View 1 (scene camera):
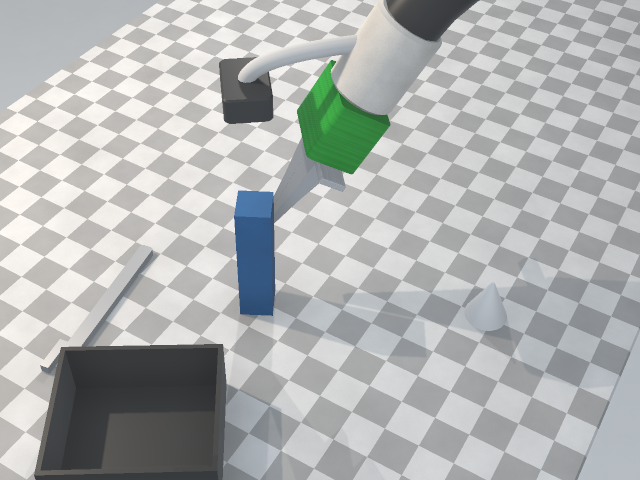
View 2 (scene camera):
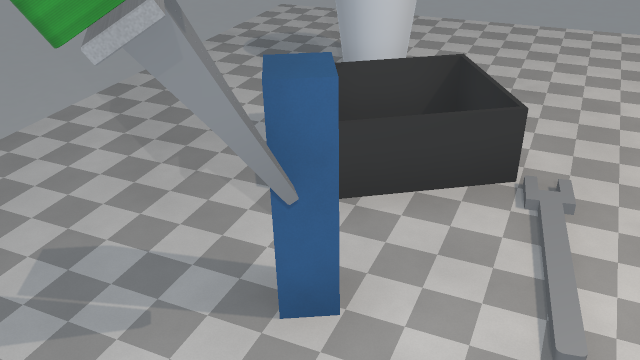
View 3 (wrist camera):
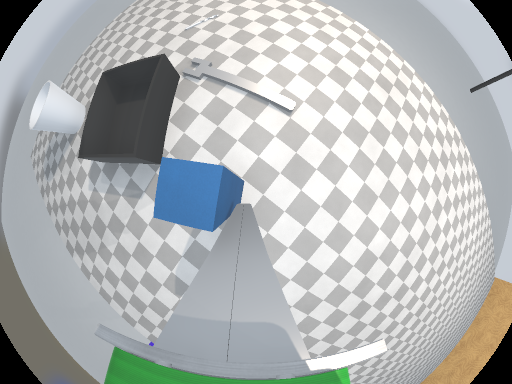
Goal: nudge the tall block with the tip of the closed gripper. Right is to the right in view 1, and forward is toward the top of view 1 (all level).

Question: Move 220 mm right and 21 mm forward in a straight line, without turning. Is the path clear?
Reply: Yes.
